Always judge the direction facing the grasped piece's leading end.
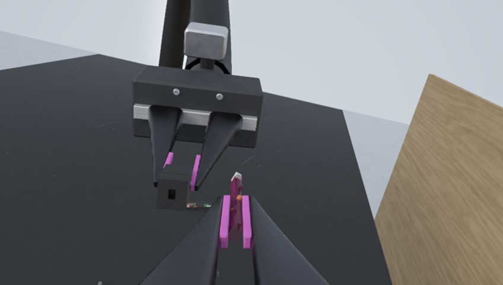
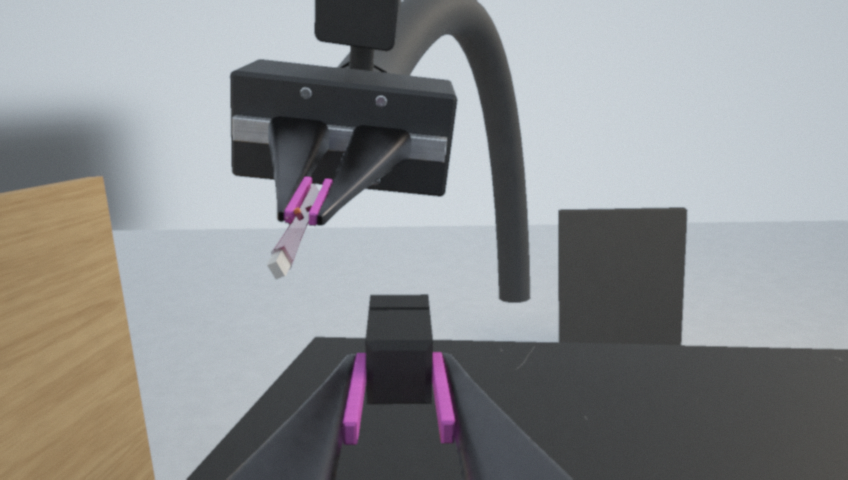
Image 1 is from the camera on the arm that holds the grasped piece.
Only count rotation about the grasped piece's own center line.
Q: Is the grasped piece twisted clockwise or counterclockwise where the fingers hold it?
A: counterclockwise
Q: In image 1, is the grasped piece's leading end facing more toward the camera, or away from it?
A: away
